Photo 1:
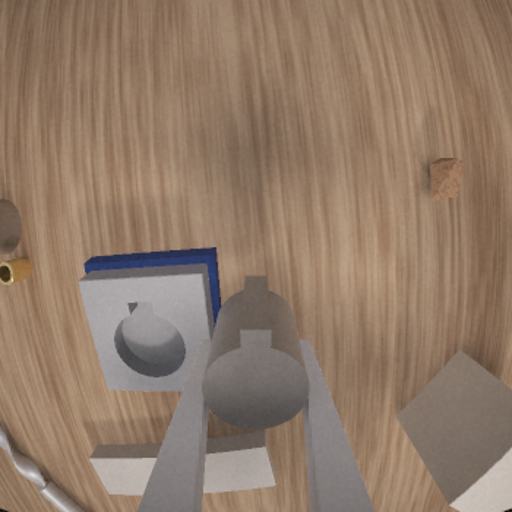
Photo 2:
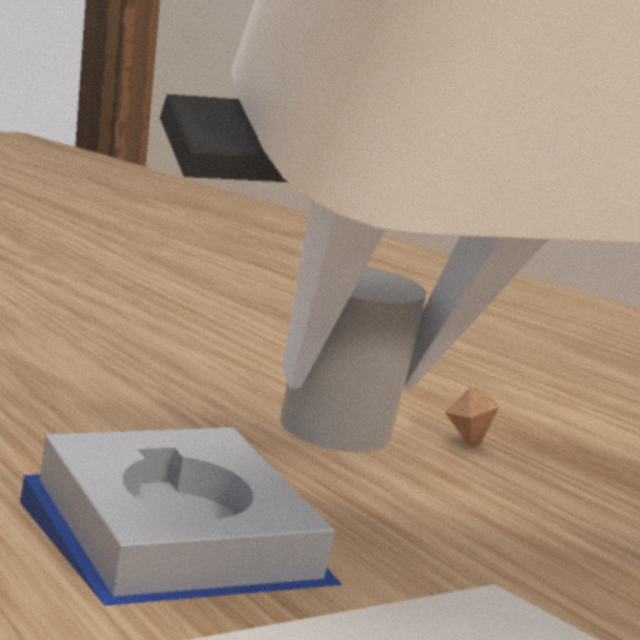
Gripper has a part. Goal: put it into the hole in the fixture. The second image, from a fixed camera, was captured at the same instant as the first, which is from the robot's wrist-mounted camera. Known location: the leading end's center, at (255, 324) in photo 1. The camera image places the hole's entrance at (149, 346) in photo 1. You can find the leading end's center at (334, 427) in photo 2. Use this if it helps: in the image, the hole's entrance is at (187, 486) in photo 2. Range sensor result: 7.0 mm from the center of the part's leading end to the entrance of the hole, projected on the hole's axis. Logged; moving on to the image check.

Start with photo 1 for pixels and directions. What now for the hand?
Roll the part 4° anticlockwise, as seen from its tail end. Move the part 33.3 mm to the left and 25.9 mm away from the viewer. Then guide it straight in.
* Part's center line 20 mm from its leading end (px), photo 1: (255, 358)
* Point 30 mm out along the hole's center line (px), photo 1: (123, 396)
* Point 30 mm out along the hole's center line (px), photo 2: (210, 356)
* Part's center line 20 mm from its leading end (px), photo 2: (353, 346)
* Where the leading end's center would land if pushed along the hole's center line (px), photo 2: (328, 454)
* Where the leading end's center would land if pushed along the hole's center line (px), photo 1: (255, 315)

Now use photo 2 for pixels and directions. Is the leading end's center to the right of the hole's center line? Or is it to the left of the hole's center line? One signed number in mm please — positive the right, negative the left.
29.0

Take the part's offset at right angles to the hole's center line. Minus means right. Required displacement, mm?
29.0 mm
